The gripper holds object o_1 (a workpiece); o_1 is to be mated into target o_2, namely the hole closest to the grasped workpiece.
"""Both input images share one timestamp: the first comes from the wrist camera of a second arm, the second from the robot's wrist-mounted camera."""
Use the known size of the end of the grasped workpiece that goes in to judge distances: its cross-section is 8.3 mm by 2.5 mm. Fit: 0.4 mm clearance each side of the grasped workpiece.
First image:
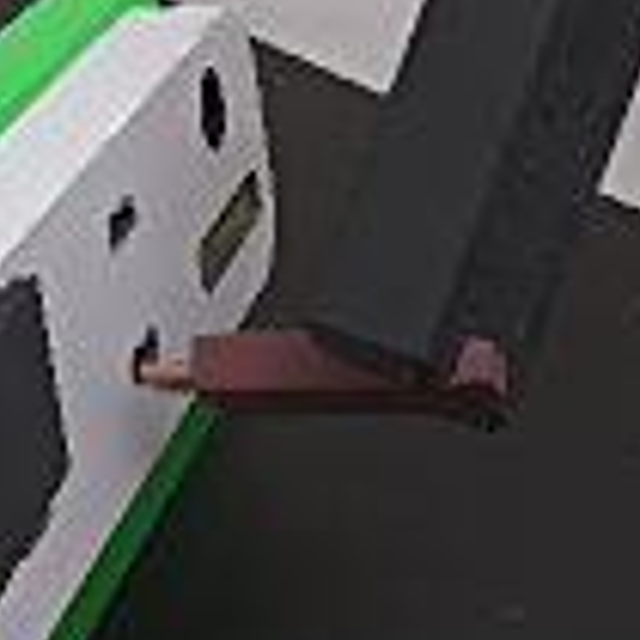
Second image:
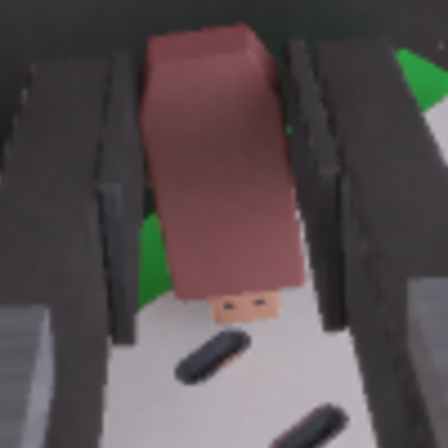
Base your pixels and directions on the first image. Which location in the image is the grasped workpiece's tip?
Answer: (152, 377)
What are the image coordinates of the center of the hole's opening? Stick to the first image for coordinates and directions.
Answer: (145, 356)
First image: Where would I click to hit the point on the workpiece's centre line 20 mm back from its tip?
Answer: (320, 374)
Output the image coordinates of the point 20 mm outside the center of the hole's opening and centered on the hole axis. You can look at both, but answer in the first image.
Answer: (310, 353)
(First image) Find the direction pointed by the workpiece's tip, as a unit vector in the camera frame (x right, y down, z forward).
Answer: [-0.99, 0.02, 0.14]
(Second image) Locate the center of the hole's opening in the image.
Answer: (213, 356)
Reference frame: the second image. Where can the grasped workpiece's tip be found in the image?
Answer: (246, 315)
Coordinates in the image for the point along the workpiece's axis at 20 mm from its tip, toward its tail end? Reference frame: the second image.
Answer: (225, 193)
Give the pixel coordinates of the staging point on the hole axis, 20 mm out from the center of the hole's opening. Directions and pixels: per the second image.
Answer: (188, 237)
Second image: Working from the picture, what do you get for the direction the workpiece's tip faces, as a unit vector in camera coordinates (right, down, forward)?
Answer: [0.15, 0.74, 0.66]
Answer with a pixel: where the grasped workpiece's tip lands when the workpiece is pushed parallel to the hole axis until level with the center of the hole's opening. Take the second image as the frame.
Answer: (249, 329)
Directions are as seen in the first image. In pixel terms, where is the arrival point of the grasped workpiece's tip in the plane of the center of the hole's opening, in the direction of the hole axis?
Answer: (130, 378)
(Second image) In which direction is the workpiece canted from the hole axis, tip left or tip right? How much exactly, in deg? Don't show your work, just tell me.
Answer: 0°
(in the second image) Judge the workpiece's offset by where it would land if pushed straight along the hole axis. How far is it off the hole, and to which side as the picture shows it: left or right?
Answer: 5 mm to the right
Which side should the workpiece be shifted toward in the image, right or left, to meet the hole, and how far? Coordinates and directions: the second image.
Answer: Left, 5 mm
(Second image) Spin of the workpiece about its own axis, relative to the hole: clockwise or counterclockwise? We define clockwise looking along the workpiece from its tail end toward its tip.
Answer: clockwise
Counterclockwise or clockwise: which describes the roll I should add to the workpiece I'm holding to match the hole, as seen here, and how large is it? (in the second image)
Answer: Counterclockwise, 38°.
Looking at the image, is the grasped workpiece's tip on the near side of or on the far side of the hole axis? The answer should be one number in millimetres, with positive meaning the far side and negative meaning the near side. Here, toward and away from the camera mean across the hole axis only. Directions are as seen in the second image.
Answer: 3
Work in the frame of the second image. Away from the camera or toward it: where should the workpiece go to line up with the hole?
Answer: Toward it
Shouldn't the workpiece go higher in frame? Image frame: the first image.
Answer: Yes
